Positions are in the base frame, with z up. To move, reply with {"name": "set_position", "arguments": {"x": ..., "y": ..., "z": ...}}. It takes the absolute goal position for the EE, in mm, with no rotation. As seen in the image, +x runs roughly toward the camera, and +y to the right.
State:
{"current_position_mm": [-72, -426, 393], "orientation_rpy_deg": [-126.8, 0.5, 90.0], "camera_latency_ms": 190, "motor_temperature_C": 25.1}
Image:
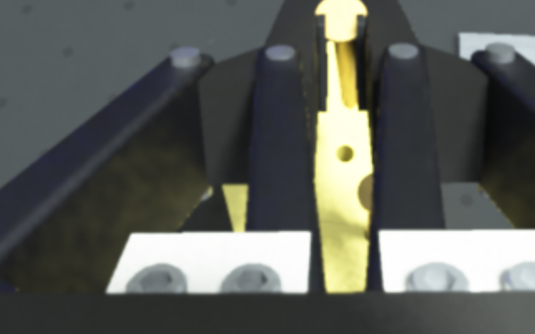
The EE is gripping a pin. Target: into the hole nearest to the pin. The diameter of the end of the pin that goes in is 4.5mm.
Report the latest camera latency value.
190 ms

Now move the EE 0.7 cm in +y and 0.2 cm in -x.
{"name": "set_position", "arguments": {"x": -74, "y": -419, "z": 393}}
